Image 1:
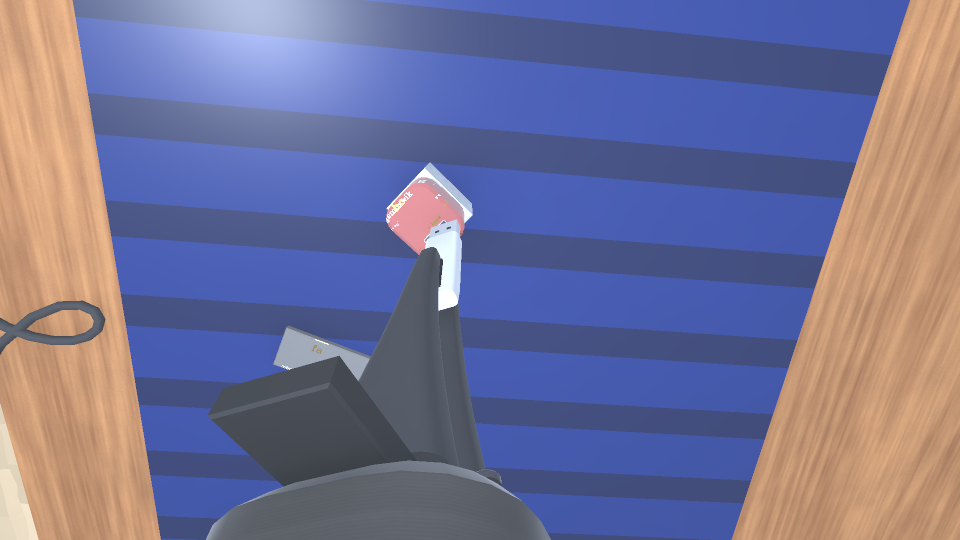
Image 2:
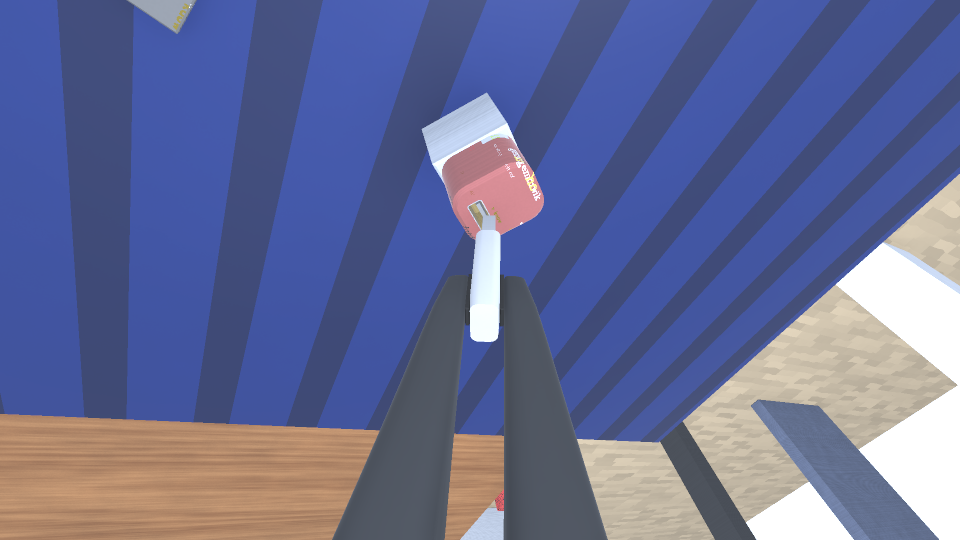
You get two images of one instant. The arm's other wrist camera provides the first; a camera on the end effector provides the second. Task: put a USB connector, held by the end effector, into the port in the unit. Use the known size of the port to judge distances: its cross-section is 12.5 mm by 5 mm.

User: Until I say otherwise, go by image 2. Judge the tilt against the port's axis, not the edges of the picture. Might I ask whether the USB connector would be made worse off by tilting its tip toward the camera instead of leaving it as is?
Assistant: No

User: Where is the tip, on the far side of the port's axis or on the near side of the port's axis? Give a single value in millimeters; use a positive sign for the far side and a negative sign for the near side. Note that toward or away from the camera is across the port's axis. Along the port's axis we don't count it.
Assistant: 5.0

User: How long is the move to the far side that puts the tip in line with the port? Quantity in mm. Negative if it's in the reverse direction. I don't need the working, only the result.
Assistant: -5.0

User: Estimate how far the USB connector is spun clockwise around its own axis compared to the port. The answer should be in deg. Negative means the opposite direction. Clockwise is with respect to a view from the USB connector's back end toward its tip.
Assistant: 25
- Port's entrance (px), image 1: (438, 234)
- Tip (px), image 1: (445, 227)
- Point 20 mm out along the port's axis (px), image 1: (435, 246)
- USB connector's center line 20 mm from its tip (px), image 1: (443, 252)
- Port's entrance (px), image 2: (481, 216)
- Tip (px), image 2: (489, 230)
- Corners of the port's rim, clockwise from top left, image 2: (467, 206), (480, 200), (494, 225), (482, 231)
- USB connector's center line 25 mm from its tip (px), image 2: (487, 268)
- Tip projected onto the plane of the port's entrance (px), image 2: (487, 225)
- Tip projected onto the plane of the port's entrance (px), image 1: (445, 226)

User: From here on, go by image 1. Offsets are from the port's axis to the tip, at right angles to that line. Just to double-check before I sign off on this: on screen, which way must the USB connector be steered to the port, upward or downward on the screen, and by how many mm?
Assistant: Downward, 3.6 mm
